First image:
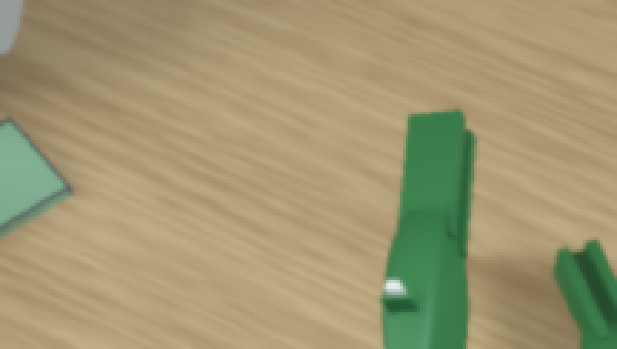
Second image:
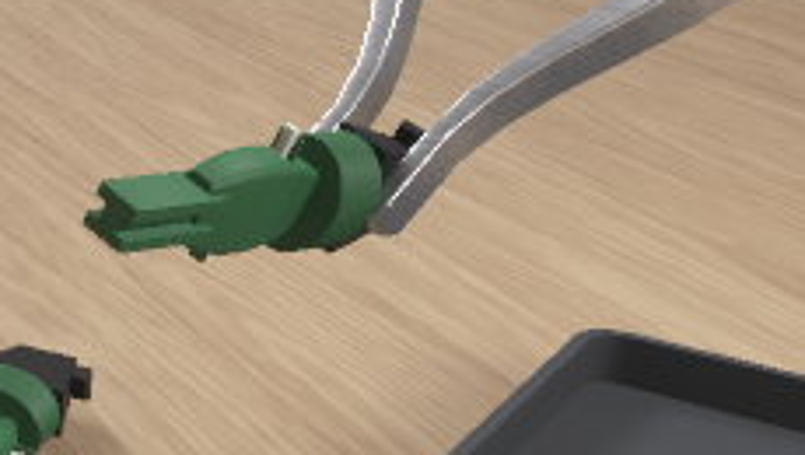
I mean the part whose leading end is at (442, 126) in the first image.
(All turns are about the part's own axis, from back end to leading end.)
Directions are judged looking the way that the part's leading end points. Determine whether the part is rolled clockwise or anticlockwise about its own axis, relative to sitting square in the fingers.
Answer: anticlockwise
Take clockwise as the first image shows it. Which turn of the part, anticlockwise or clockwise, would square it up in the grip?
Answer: clockwise
